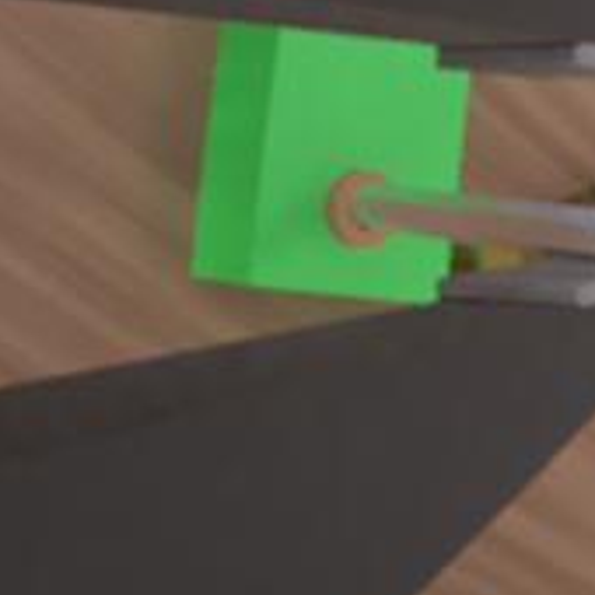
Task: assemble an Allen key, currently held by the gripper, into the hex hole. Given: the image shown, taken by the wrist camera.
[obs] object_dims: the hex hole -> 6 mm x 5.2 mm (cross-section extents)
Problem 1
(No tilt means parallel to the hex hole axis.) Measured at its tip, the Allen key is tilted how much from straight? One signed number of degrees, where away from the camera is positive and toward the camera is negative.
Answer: -3°
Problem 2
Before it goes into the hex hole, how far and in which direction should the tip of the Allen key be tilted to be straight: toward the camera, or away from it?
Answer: 3° away from the camera
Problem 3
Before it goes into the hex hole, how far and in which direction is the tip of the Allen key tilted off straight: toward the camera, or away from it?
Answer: 3° toward the camera
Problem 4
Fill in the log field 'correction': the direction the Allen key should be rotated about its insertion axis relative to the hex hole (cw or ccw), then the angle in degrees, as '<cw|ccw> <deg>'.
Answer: cw 9
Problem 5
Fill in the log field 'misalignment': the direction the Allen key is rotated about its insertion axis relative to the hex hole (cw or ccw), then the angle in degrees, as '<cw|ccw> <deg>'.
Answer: ccw 9
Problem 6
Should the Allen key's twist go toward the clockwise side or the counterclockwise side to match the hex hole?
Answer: clockwise
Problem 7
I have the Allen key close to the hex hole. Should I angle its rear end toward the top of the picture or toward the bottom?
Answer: Top
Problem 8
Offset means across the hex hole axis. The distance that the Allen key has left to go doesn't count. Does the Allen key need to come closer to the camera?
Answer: No.
